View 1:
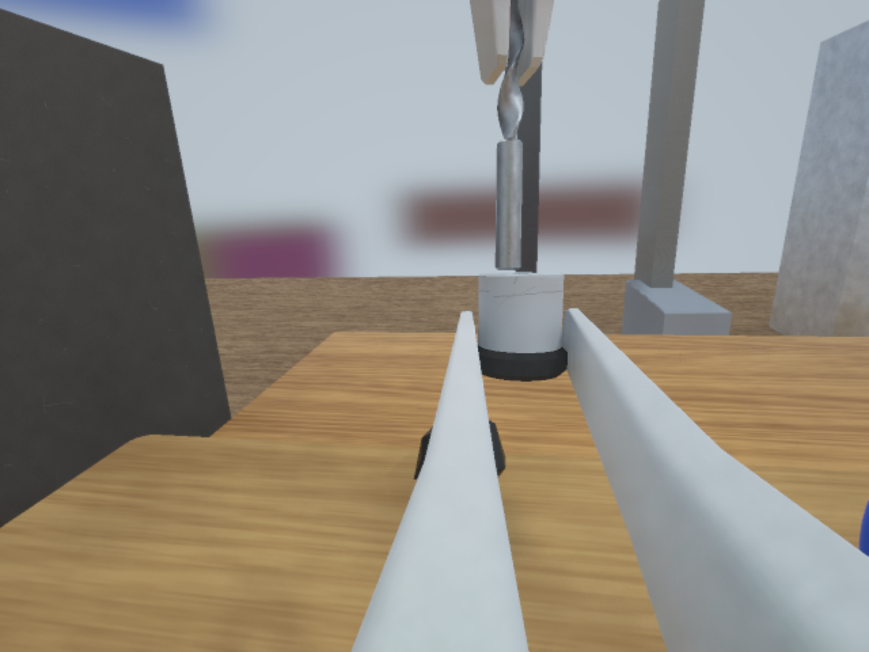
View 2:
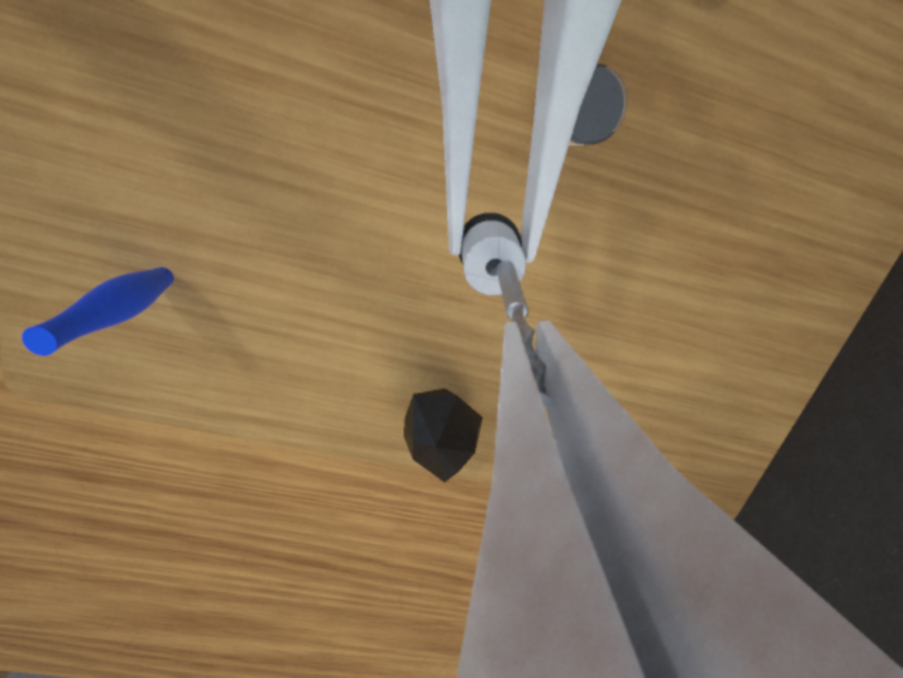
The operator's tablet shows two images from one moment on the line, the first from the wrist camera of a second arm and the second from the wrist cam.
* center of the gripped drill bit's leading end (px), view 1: (507, 270)
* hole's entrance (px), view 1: (520, 273)
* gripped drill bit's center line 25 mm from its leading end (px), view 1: (509, 162)
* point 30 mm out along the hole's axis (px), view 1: (523, 143)
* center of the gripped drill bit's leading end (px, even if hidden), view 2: (505, 268)
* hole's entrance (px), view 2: (494, 267)
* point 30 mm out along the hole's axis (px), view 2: (506, 310)
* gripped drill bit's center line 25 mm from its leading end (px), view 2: (515, 304)
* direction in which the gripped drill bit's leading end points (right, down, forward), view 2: [-0.02, -0.53, 0.85]
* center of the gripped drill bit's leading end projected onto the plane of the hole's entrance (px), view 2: (505, 267)
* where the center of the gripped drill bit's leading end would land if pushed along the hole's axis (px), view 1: (507, 273)
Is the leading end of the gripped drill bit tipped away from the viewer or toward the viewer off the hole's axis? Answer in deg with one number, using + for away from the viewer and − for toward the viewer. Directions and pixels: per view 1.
-1
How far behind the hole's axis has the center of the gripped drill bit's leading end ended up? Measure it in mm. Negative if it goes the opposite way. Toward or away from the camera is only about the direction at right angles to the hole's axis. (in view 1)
-1.0
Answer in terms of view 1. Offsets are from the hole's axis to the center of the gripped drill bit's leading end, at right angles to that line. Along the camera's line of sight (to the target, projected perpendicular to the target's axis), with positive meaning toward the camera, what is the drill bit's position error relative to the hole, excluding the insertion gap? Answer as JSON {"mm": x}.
{"mm": 1.0}
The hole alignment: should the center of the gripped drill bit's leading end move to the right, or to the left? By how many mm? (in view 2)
3.1 mm left
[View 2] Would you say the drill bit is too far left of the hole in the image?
No
